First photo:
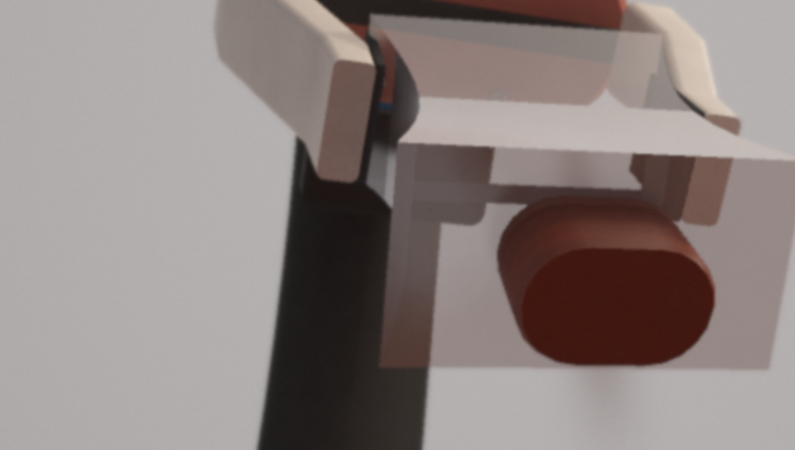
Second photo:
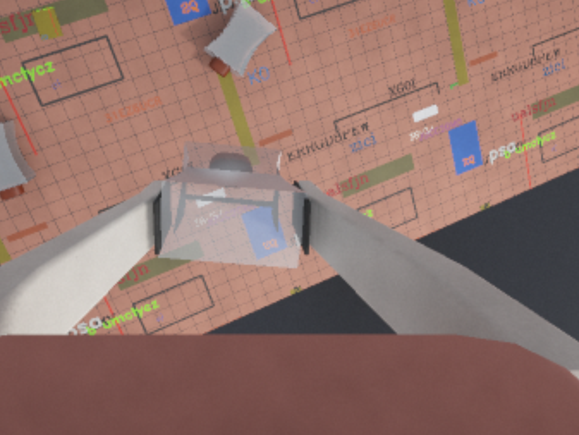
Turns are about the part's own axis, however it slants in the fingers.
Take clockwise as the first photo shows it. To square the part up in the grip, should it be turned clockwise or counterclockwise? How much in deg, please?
clockwise, 5°
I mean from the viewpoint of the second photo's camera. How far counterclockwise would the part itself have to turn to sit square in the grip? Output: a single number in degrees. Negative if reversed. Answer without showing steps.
5
